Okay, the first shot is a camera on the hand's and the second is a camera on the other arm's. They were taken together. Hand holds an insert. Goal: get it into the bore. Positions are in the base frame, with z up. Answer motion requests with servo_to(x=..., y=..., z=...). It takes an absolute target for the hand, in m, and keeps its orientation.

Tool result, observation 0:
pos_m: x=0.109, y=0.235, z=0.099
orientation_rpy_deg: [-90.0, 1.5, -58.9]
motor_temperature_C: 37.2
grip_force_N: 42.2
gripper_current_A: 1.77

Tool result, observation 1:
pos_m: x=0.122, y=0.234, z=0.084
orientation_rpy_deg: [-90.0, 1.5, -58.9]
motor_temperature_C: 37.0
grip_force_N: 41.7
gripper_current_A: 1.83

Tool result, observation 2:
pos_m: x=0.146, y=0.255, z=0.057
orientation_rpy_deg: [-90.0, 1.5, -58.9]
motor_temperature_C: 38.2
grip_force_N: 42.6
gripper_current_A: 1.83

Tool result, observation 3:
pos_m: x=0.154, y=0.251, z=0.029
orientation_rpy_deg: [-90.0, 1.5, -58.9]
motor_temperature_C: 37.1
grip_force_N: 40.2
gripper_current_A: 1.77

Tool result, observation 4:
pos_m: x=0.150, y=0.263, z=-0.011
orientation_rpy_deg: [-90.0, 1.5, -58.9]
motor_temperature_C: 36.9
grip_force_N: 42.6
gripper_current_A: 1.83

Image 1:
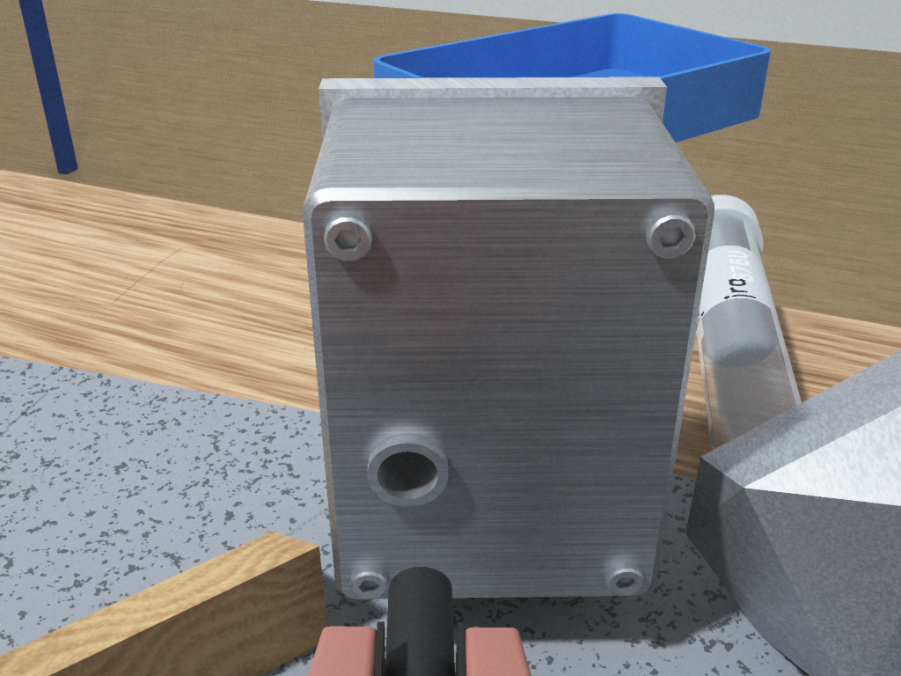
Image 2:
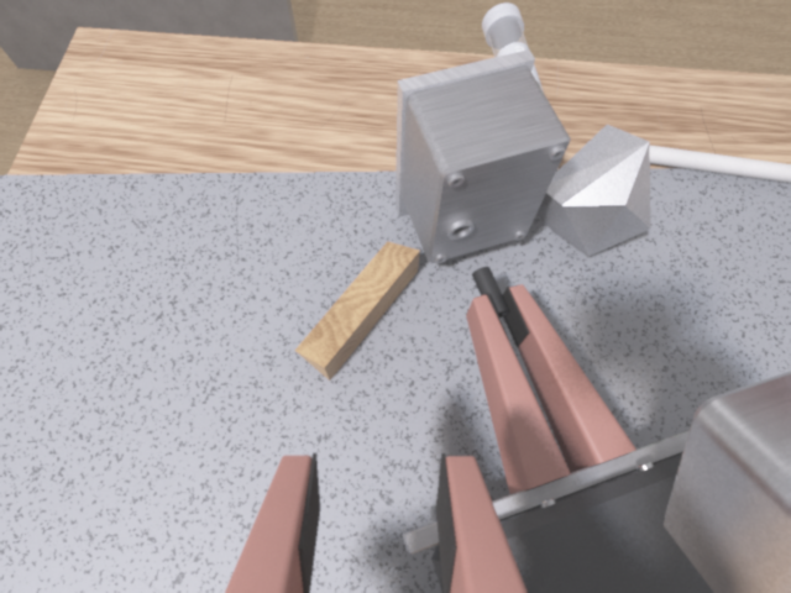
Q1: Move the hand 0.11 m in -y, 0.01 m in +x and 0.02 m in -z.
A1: servo_to(x=0.160, y=0.153, z=-0.031)
